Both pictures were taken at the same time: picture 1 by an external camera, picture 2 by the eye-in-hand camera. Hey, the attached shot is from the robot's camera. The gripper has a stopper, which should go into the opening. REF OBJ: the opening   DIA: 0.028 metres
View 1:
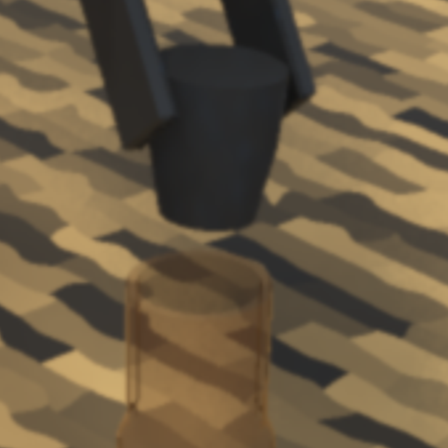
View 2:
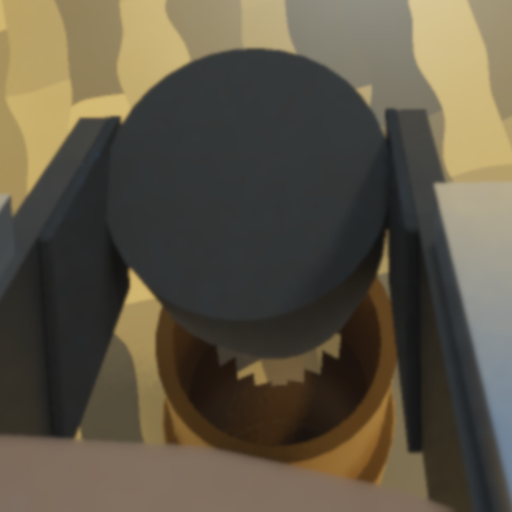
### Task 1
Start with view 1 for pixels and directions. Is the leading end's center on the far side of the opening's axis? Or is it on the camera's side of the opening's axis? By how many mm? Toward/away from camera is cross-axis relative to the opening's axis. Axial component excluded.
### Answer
2.5 mm to the camera's side

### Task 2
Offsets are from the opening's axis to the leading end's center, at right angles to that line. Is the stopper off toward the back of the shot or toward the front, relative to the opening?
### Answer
Toward the front

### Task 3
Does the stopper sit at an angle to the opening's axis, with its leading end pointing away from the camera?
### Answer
No

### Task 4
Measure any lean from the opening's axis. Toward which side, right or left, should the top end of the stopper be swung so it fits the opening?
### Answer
left

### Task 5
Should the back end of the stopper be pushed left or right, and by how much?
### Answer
Left, 3.2°

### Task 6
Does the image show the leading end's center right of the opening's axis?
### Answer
Yes

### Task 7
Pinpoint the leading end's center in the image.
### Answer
(207, 212)

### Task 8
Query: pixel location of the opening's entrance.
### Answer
(199, 283)

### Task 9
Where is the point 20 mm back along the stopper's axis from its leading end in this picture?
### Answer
(214, 124)

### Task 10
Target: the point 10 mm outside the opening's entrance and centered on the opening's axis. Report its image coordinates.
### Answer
(200, 243)

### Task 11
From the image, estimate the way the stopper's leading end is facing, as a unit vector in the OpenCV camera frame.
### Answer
[-0.08, 0.89, 0.45]

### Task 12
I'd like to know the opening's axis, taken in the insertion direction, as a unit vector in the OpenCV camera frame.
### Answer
[-0.02, 0.86, 0.52]

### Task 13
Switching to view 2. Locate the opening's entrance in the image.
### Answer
(277, 339)

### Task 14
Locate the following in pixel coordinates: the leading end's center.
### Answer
(276, 272)

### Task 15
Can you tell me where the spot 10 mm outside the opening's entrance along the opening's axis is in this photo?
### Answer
(276, 316)

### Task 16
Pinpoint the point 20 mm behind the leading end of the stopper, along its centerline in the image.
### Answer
(259, 219)

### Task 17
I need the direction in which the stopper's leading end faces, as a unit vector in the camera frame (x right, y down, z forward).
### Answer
[0.05, 0.46, 0.89]

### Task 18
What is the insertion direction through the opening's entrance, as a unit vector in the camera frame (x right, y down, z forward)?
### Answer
[-0.03, 0.49, 0.87]

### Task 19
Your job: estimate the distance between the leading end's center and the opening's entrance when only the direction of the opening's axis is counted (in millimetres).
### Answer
18.6

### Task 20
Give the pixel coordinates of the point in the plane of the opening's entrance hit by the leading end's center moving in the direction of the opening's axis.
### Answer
(277, 318)

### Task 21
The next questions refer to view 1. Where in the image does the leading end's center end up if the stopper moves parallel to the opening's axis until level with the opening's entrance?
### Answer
(205, 289)
